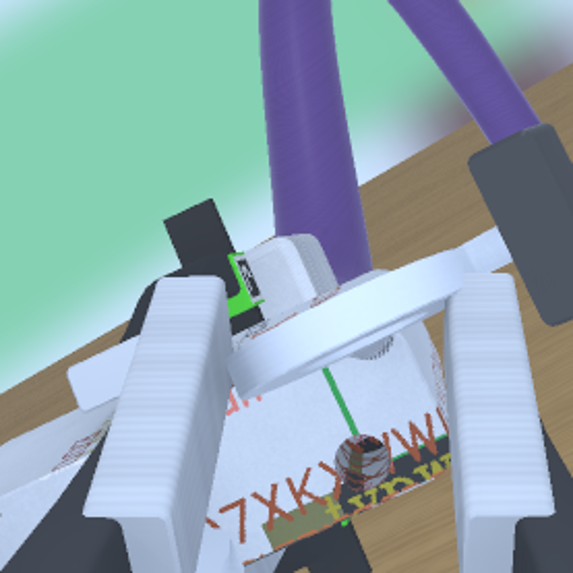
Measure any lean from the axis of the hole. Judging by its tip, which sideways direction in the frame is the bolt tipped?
Right
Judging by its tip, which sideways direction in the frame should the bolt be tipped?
Left
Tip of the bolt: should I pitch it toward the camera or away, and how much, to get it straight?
Toward, 17°
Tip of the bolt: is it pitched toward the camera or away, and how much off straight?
Away, 17°
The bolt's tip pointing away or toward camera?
away
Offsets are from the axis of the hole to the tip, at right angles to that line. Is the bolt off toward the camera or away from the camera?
toward the camera
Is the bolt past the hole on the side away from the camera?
No
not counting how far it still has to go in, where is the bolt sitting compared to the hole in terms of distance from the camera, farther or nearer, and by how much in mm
nearer, 25 mm
